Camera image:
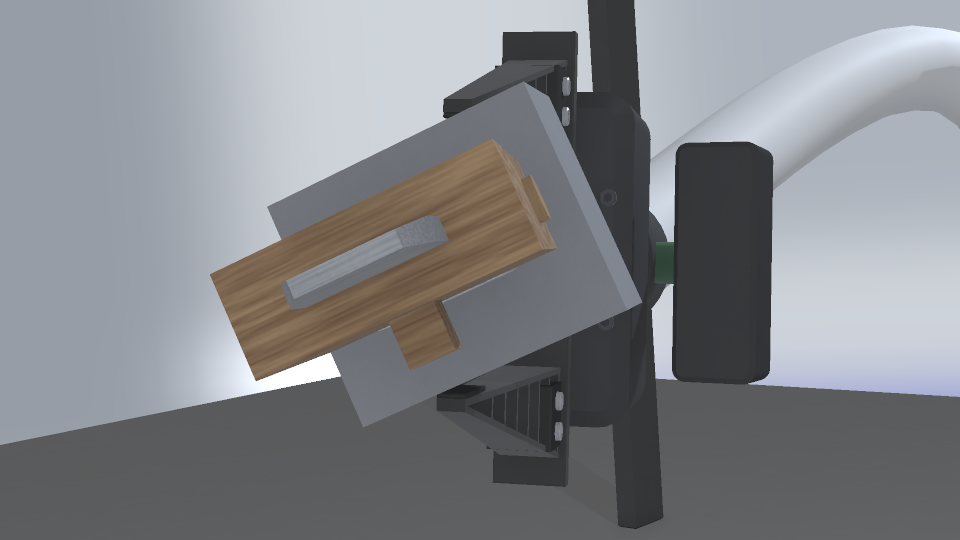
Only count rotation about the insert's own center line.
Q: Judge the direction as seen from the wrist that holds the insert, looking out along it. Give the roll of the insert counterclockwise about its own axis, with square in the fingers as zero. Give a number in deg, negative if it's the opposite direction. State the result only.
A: -26
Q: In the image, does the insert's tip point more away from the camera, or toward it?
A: toward
